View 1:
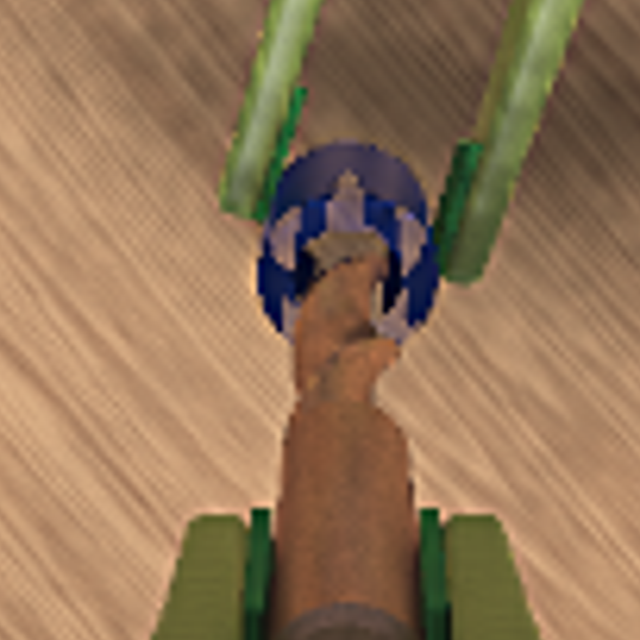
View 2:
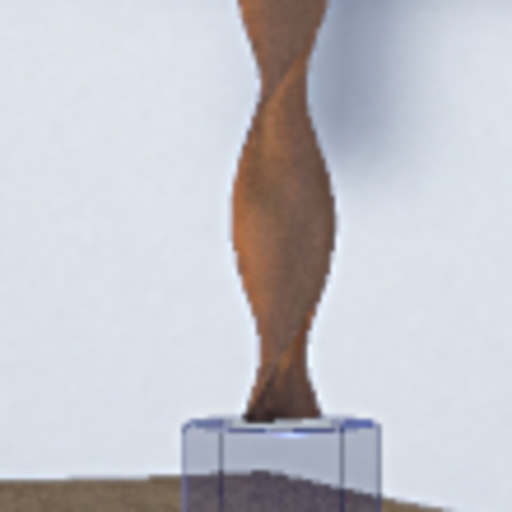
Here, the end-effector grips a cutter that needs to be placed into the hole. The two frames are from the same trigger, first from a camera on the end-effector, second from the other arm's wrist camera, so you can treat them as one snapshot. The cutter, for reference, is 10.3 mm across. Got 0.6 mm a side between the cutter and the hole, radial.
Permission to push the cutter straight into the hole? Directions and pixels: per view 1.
Yes. It's lined up and straight, so slide it straight in.
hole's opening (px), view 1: (347, 279)
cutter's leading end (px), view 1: (345, 282)
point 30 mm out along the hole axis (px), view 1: (348, 380)
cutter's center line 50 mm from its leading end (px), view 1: (345, 473)
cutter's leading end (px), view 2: (283, 418)
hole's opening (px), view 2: (281, 423)
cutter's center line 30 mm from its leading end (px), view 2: (283, 106)
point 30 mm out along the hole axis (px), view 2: (281, 110)
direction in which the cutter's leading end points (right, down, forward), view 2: [0.00, 0.96, -0.27]
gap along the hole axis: 0 mm
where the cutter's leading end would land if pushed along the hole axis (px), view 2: (283, 423)
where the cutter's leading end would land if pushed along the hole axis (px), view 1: (345, 281)
